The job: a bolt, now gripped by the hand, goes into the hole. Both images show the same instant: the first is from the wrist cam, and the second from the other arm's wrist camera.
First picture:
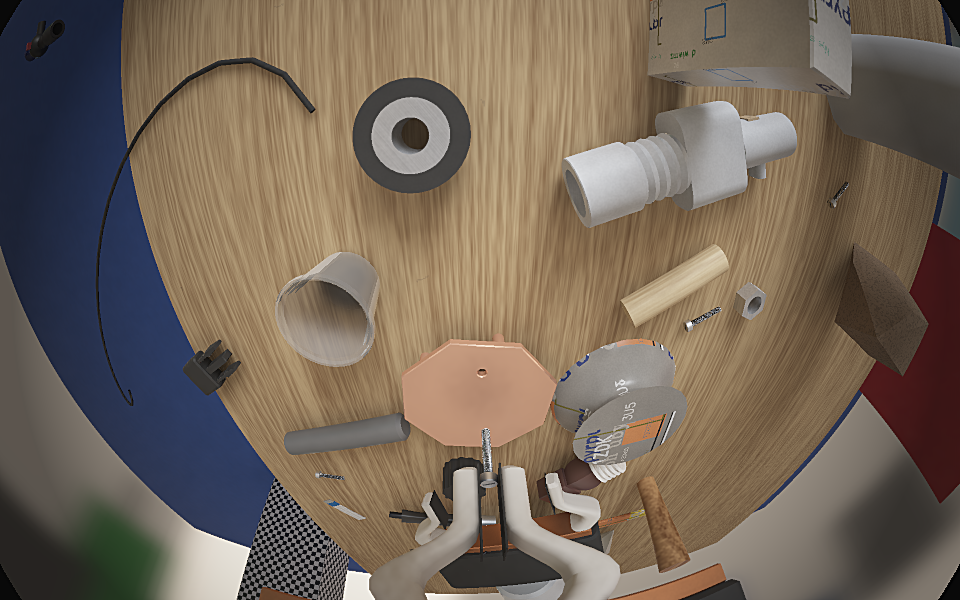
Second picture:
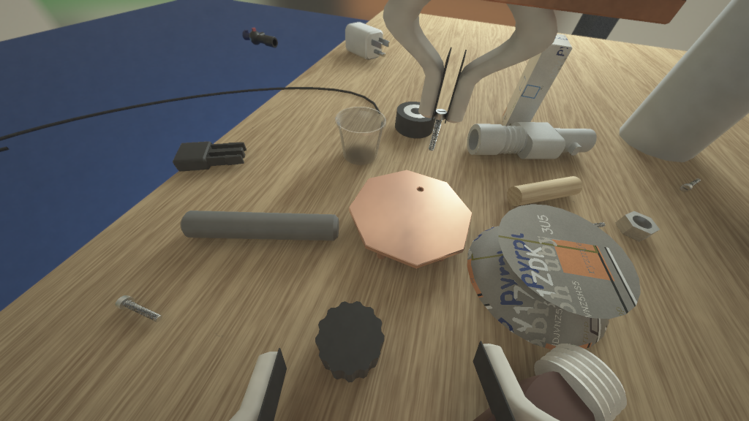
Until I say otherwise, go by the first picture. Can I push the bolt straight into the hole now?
Yes. It's lined up and straight, so guide it straight in.
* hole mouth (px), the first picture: (482, 373)
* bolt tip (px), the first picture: (485, 430)
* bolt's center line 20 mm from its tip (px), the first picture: (488, 480)
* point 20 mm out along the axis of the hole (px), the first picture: (484, 409)
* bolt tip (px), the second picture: (431, 149)
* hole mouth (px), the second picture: (420, 189)
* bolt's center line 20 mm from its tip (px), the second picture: (440, 114)
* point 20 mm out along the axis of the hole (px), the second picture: (427, 163)
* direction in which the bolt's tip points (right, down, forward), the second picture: [-0.06, 0.65, 0.76]
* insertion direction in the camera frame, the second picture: [-0.06, 0.65, 0.76]
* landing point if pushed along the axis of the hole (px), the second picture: (420, 189)
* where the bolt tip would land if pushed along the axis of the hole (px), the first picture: (482, 373)

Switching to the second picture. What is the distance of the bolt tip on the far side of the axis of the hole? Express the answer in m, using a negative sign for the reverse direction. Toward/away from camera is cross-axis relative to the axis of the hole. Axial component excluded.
0.000
